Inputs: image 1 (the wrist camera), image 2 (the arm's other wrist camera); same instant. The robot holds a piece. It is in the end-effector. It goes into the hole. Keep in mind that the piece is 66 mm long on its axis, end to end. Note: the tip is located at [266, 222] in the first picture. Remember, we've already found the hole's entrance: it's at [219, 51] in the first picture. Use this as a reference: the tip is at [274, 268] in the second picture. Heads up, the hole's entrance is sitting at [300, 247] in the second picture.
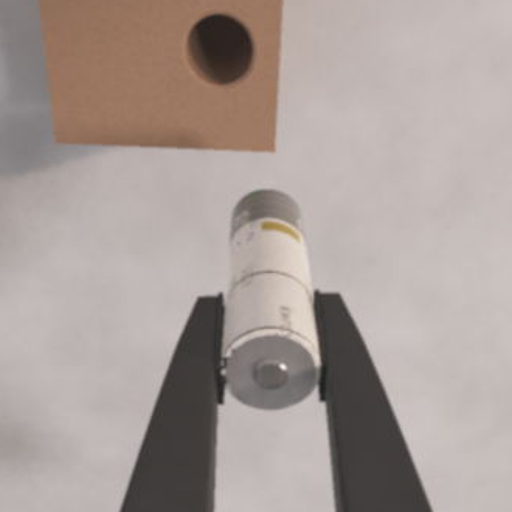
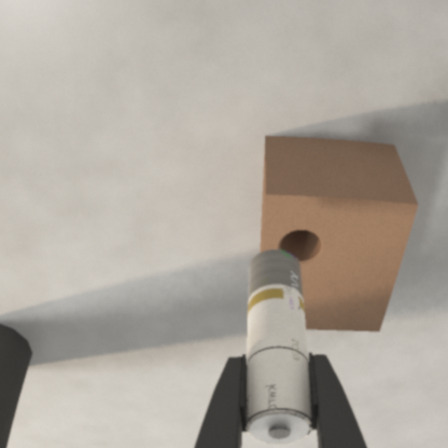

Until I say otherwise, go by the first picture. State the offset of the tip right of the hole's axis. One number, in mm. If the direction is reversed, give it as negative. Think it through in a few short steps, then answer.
Tip at [266, 222], hole at [219, 51]
Gap along the axis ≈ 48.2 mm
Pushed straight in, it lands at [264, 156]
Its miss has a component of 50.9 px right
Scale that way ≈ 3.38 px/mm
Offset = 50.9 / 3.38 = 15.1 mm
Final answer: 15.1

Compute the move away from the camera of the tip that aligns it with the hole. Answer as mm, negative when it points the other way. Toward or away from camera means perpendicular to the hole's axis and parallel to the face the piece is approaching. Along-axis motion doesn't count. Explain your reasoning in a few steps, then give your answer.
The first picture: tip at [266, 222], hole at [219, 51]
The second picture: tip at [274, 268], hole at [300, 247]
Let g be the gap along the axis, d the offset away from the first picture's camera, and s the offset to the right in the first picture
s ≈ 15.0 mm
In the first picture it looks 37.0 mm out along the axis: 0.22 g + 0.96 d - 0.15 s = 37.0
In the second picture it looks 6.6 mm out along the axis: 0.64 g - 0.75 d - 0.13 s = 6.6
Solving: g = 48.3 mm, d = 29.8 mm
Final answer: -29.8

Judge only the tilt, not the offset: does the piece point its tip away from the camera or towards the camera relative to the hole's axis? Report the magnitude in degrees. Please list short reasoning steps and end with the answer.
Tip at [266, 222]
50 mm back along its center line: [269, 328]
If it were straight, that would be at [269, 328]
The difference has a component of 0.0 px towards the camera
At about 4.24 px/mm, that's 0.0 / 4.24 = 0.0 mm
Its tail end leans asin(0.0 / 50) = 0° that way
Final answer: 0°
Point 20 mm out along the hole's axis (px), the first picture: [216, 69]
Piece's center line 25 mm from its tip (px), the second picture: [276, 320]
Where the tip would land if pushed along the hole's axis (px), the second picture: [272, 192]
